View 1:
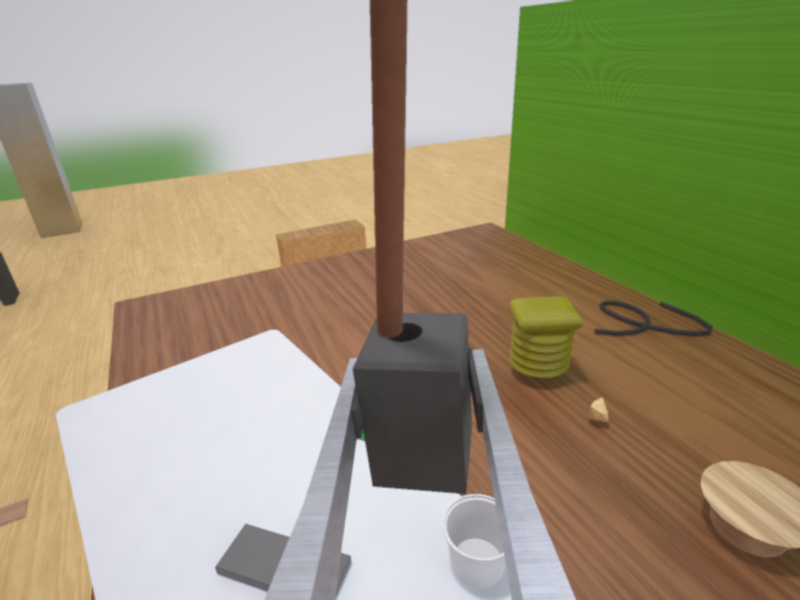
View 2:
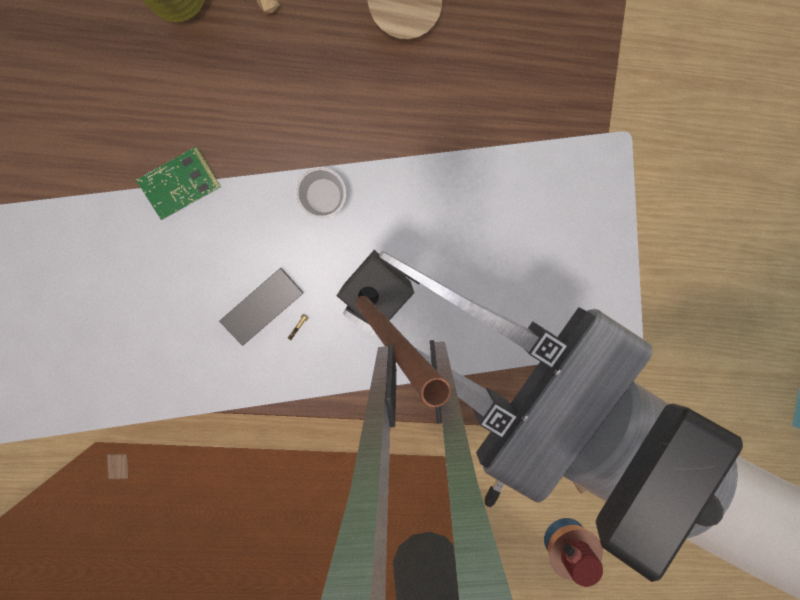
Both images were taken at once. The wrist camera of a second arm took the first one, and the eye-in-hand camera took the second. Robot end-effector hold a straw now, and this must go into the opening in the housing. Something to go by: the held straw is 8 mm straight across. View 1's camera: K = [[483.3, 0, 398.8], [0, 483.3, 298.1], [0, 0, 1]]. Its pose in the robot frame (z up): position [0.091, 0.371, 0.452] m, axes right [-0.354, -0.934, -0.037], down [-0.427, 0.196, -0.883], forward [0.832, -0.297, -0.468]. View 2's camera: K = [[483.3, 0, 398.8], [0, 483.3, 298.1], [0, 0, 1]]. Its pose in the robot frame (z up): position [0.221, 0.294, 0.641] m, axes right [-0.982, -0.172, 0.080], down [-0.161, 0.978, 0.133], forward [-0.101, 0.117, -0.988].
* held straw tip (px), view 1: [389, 329]
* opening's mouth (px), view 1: [403, 332]
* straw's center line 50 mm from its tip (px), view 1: [389, 173]
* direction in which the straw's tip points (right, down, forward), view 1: [-0.01, 0.82, 0.57]
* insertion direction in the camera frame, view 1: [0.10, 0.89, 0.44]
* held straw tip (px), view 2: [362, 302]
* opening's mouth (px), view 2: [368, 296]
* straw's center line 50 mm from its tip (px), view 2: [377, 320]
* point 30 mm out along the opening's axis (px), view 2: [365, 306]
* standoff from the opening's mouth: 1 mm
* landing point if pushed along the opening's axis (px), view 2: [362, 302]
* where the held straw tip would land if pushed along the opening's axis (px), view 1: [389, 331]
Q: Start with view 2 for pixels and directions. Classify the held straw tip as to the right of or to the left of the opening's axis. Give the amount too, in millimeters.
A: left, 3 mm
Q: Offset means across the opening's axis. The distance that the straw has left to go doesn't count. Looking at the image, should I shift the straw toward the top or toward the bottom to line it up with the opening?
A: Shift it toward the top of the image.
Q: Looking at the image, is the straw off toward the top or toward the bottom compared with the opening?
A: It's off toward the bottom of the image.
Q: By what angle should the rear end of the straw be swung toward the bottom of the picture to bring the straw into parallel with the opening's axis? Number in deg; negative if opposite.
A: 1
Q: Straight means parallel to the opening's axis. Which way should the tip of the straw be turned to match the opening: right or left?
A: Right
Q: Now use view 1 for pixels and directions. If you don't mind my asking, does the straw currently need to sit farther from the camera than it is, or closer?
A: closer
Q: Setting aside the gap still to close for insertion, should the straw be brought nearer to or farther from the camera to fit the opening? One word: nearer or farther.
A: nearer
